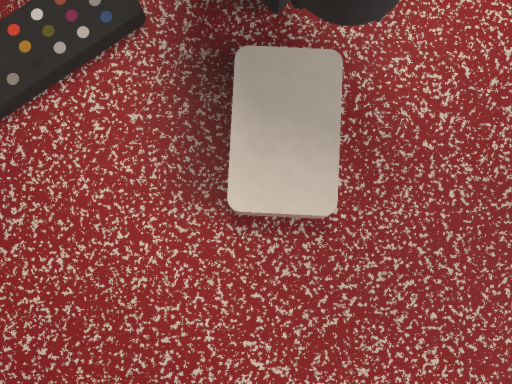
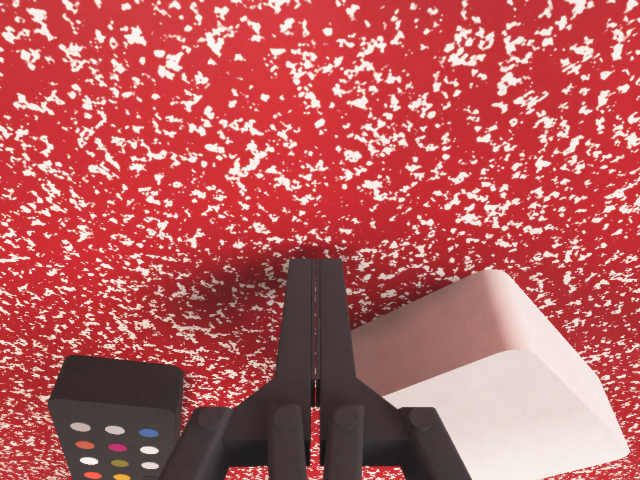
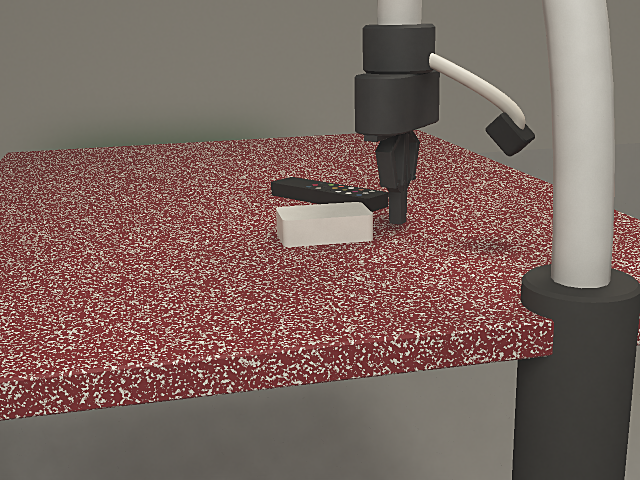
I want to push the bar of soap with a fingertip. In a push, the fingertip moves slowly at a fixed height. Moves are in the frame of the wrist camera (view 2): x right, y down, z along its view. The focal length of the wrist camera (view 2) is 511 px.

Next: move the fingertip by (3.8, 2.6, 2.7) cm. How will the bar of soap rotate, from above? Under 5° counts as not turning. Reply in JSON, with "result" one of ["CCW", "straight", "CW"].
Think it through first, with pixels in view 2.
The push goes from (315, 275) to (432, 349).
In view 2, it goes mostly right.
The center of mass is at (487, 397). Projected to the push's height, it's at (483, 380).
The push's line passes through the center of mass.
Pushing right, through the center of mass, slides it with almost no turn.
Answer: {"result": "straight"}

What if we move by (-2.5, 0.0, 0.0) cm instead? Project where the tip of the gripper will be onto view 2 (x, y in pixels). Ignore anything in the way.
(226, 275)
